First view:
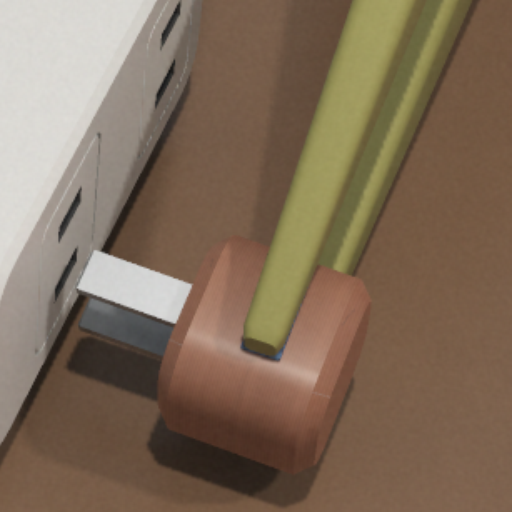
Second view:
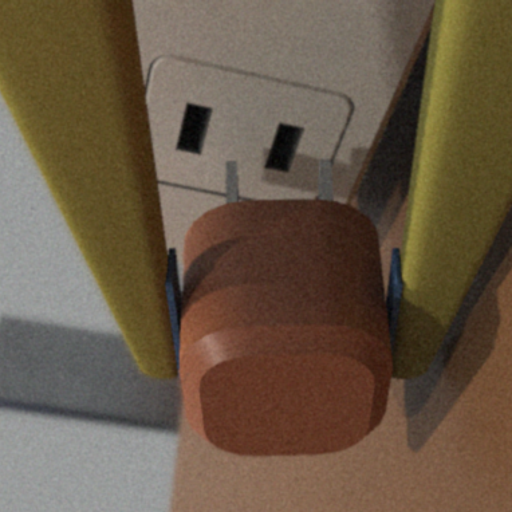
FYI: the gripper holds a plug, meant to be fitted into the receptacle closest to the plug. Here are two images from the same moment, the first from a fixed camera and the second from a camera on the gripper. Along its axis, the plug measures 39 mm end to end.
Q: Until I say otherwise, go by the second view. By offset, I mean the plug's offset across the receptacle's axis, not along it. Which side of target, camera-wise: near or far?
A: Far.
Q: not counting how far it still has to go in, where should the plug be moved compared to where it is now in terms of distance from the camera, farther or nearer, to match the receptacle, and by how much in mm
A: nearer, 3.2 mm
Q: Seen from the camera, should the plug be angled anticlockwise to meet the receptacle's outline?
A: No
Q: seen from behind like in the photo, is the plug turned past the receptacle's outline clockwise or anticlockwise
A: anticlockwise
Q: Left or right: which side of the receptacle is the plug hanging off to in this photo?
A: right
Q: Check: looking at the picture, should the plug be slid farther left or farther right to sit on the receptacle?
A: Farther left
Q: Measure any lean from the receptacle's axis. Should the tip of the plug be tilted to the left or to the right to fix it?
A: The tip should be tilted to the right.
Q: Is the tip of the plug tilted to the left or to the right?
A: The tip is tilted to the left.
